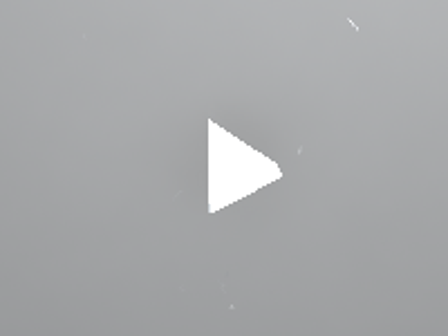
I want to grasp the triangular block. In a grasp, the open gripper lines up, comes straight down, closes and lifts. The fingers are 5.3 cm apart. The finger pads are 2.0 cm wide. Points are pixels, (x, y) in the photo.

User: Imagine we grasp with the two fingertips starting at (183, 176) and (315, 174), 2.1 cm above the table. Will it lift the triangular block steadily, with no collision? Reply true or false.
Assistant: false
